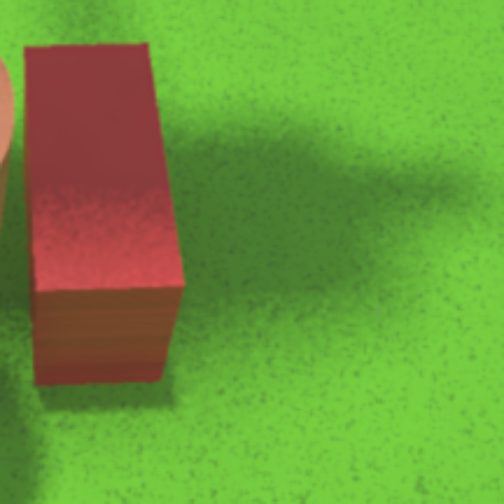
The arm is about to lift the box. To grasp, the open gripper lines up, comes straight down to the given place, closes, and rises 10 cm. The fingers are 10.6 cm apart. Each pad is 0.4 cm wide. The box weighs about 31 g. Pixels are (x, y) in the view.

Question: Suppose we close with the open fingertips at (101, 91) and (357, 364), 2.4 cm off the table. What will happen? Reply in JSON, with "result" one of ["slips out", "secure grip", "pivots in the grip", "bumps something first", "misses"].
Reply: {"result": "slips out"}
